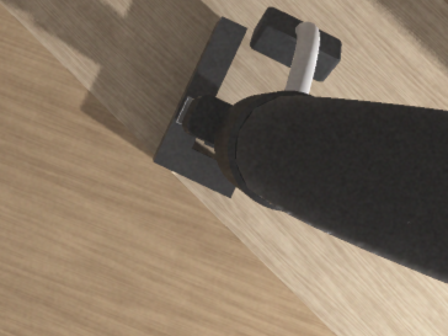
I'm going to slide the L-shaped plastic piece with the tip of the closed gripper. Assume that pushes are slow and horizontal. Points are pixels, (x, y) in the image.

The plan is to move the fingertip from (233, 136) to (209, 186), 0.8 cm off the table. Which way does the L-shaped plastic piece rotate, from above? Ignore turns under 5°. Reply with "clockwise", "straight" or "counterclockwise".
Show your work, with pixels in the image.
In the image, it goes mostly down.
The center of mass is at (201, 115).
The push's line passes right of the center of mass.
Pushing down, right of the center of mass, turns it clockwise.
Answer: clockwise
